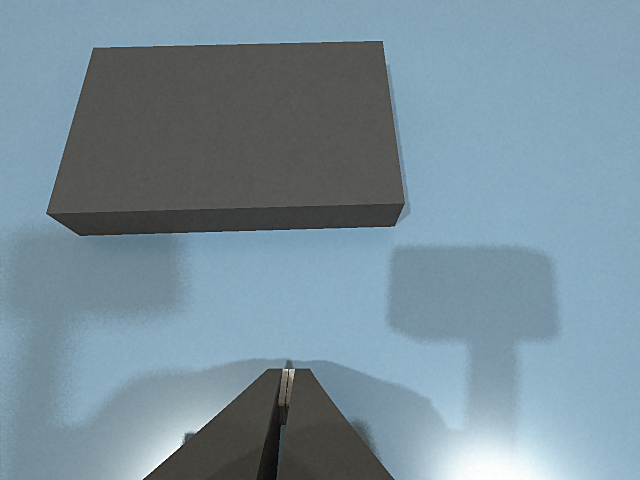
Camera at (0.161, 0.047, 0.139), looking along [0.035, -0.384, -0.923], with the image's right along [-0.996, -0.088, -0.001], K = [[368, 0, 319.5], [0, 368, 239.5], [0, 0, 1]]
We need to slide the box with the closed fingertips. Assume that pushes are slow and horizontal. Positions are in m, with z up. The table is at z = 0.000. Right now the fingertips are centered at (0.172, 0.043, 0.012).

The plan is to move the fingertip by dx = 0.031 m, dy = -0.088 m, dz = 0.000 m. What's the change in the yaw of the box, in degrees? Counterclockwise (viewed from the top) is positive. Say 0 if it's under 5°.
0

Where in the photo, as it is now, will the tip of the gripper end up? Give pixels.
(242, 149)
